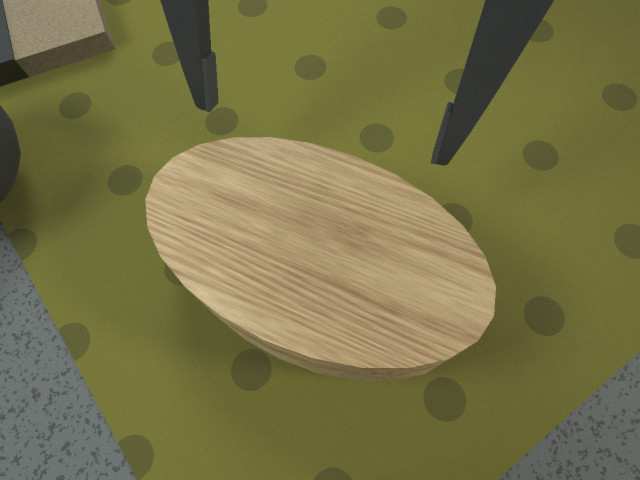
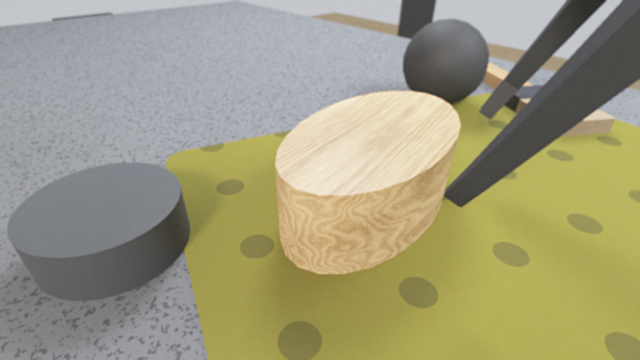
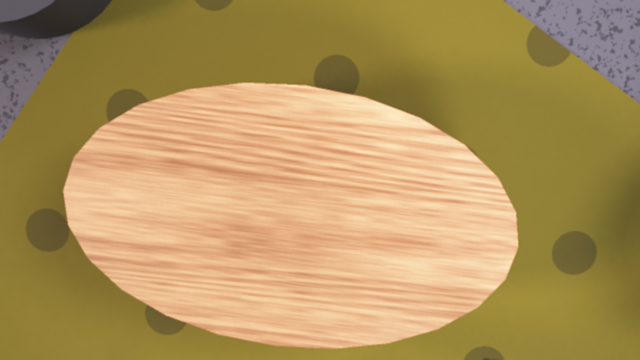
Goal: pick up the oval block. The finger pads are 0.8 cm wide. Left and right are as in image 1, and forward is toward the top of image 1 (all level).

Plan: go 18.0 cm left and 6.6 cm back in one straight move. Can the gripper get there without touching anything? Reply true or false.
false
